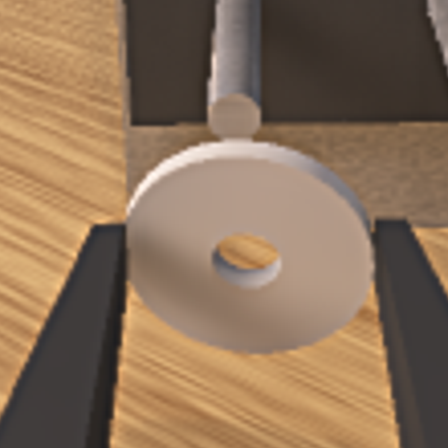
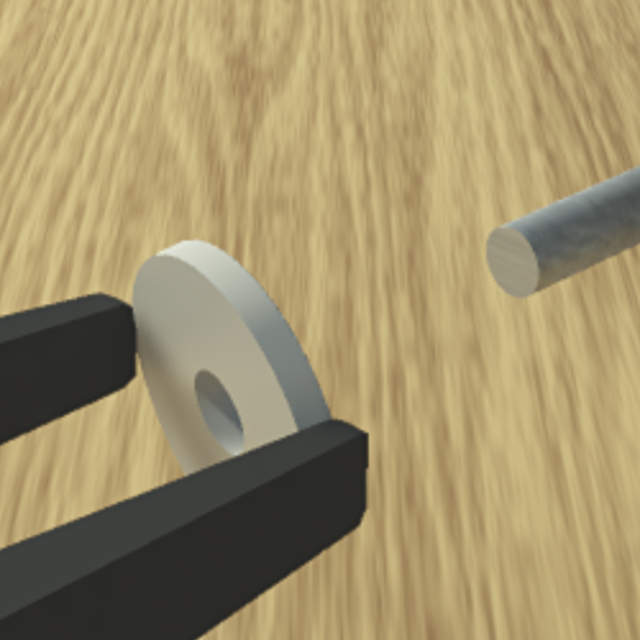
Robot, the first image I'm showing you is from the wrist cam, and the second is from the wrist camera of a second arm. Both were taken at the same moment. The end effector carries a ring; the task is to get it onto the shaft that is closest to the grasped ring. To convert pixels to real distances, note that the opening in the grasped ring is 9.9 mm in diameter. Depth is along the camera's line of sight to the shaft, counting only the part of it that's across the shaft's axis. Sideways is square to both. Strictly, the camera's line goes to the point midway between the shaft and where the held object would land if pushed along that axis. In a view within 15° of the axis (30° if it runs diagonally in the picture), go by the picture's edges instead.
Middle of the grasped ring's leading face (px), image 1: (249, 243)
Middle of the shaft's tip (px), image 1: (234, 117)
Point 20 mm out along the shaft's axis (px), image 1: (232, 171)
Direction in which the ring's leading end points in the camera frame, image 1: [0.08, -0.64, 0.76]
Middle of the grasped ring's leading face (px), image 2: (251, 395)
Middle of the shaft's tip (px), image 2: (511, 262)
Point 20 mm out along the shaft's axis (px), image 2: (390, 316)
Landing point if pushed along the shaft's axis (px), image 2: (528, 268)
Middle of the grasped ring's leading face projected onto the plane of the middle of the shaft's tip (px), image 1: (250, 117)
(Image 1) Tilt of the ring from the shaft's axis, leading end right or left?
Right
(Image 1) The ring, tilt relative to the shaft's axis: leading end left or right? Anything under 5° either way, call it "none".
Right
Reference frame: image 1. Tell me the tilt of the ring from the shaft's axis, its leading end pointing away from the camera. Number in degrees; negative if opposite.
-9
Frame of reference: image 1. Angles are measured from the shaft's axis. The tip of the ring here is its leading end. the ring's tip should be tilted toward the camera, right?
no
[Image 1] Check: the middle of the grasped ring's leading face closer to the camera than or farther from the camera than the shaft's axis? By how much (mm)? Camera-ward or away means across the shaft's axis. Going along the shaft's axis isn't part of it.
0 mm
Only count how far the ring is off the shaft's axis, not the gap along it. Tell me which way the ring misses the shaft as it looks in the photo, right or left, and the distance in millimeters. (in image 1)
Right, 3 millimeters
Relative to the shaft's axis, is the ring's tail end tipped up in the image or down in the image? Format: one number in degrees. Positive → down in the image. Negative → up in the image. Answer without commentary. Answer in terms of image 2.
3
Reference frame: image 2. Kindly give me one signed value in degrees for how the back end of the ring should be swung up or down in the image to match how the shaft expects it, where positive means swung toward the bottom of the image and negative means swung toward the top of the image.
-3°
